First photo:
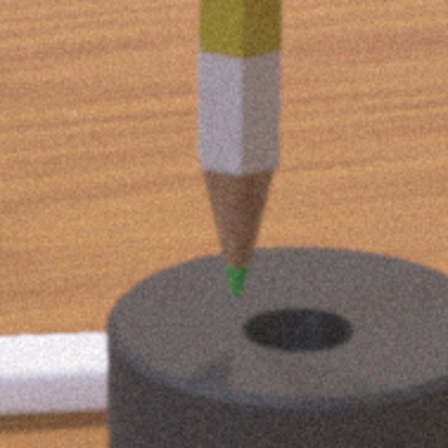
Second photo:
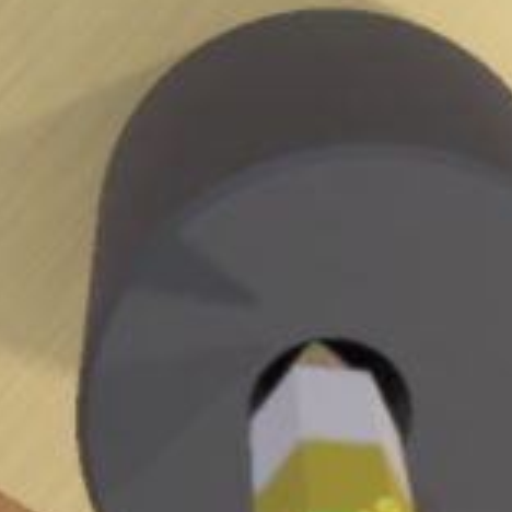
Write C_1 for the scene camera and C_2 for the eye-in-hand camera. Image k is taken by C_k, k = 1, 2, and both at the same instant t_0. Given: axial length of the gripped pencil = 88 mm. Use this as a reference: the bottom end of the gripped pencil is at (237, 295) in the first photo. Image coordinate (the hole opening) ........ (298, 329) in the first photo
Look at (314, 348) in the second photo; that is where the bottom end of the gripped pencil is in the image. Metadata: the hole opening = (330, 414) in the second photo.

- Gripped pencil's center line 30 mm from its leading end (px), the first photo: (239, 52)
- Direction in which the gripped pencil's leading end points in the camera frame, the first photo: [0.00, 0.91, 0.41]
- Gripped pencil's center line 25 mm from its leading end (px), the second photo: (330, 470)
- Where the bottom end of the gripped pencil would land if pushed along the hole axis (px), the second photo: (311, 325)
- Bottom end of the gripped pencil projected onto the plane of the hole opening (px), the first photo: (236, 338)
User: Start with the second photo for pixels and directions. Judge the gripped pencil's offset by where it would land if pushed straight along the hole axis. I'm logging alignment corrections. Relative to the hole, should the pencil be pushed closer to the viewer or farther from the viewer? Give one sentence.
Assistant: It should be pushed farther from the viewer.
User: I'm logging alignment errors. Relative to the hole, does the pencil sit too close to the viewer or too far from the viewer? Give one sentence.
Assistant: It sits too close to the viewer.
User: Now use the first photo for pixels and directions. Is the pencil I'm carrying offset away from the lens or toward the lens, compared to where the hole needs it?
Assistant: It's offset toward the lens.
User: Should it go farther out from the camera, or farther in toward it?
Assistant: Farther out from the camera, 2.9 mm.
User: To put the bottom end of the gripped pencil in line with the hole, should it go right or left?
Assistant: Right
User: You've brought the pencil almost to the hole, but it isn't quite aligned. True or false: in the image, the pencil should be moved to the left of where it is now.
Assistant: False
